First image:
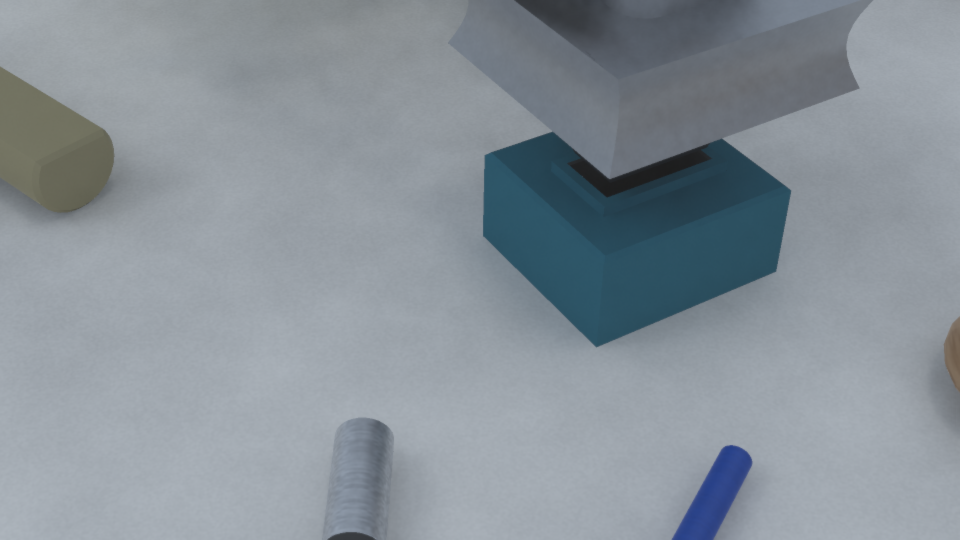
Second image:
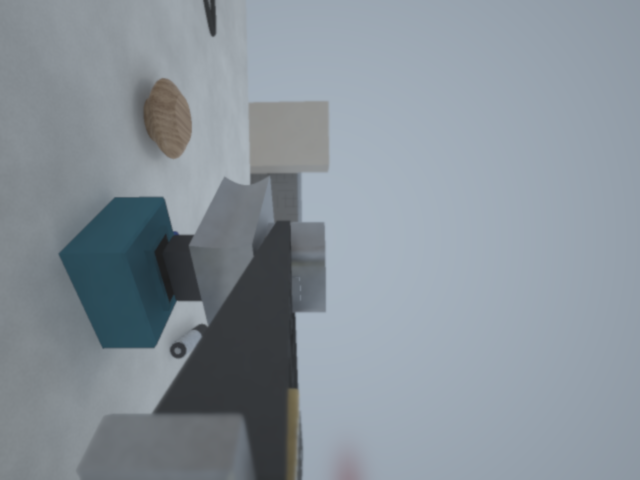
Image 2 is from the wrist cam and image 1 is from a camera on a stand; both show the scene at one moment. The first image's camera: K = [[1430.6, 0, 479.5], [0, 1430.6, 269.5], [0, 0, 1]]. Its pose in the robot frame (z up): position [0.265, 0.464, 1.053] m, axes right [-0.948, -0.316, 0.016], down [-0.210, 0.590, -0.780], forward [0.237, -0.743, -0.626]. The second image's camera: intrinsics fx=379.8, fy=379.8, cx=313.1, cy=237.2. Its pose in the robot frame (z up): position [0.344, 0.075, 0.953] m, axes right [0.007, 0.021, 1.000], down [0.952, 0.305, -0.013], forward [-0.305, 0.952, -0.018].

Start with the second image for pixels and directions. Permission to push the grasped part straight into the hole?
Yes. It's lined up and straight, so slide it straight in.

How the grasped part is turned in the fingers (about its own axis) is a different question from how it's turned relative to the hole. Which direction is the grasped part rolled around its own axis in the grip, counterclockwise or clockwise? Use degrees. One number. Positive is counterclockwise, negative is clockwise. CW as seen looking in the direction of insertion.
0
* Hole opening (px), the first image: (639, 161)
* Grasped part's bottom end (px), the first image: (640, 150)
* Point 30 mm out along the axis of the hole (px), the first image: (653, 28)
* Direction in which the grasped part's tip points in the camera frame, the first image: [-0.02, 0.78, 0.63]
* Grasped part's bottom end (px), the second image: (174, 268)
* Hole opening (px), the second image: (167, 268)
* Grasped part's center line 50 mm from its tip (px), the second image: (294, 266)
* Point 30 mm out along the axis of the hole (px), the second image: (240, 267)
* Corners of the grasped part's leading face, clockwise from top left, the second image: (172, 236), (184, 281), (175, 300), (162, 253)
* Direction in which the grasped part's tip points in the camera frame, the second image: [-1.00, 0.01, 0.02]
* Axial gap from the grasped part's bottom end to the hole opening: 2.6 mm
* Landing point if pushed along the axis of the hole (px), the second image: (167, 268)
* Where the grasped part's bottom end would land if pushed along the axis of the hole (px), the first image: (639, 161)
